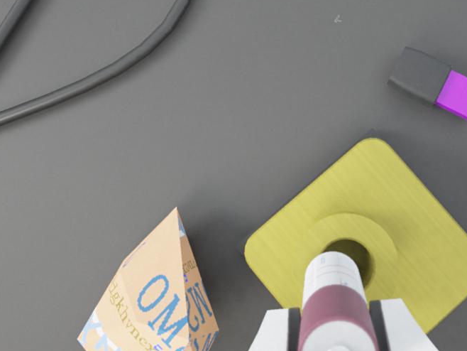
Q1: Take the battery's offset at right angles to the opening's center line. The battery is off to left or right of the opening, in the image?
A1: Left
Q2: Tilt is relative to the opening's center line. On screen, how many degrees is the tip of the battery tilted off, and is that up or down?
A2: 8°, up
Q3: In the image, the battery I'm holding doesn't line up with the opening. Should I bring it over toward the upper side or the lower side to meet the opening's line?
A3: upper
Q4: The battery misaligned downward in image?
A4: Yes
